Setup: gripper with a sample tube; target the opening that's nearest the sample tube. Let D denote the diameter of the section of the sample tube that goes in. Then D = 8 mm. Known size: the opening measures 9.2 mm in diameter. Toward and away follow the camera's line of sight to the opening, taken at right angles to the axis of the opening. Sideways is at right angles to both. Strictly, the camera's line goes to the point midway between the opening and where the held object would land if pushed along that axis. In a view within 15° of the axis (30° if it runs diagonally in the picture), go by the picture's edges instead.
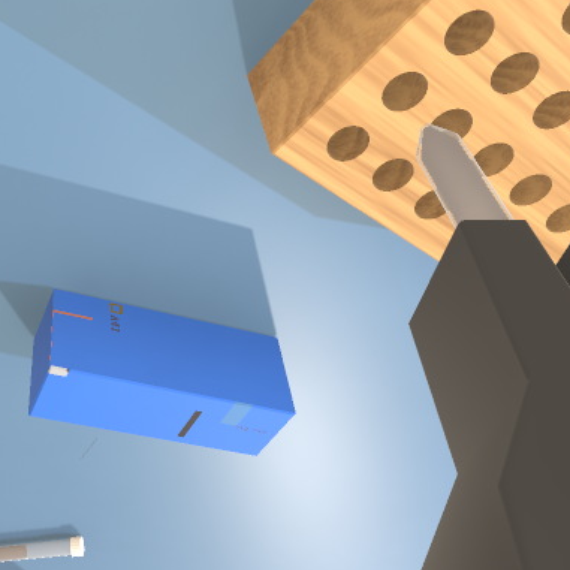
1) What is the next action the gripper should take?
It's lined up and straight, so push it straight in.
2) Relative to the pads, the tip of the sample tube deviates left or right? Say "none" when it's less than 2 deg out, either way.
none
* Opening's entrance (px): (404, 92)
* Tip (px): (426, 128)
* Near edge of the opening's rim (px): (395, 76)
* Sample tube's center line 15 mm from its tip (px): (453, 174)
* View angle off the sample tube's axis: 40.1 deg
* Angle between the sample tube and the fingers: 0.0 deg
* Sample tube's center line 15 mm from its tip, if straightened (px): (454, 174)
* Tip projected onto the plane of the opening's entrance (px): (403, 91)
